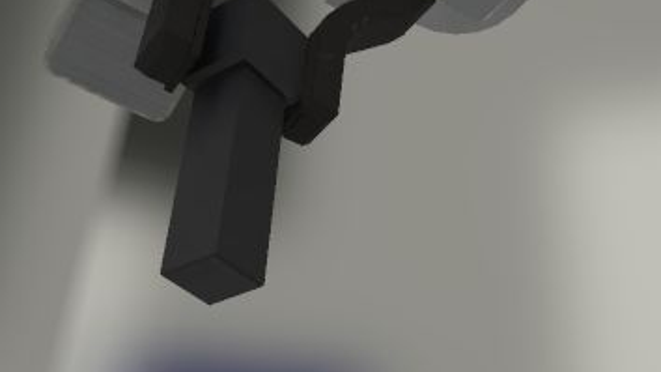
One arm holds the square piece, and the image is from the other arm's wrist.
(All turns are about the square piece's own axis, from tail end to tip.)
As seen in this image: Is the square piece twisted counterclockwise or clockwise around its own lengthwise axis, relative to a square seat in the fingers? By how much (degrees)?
23° clockwise

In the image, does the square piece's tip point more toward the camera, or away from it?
Toward

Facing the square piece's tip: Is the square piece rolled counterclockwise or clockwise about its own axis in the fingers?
Clockwise

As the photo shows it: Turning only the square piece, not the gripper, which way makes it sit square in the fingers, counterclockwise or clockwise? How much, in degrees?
23° counterclockwise
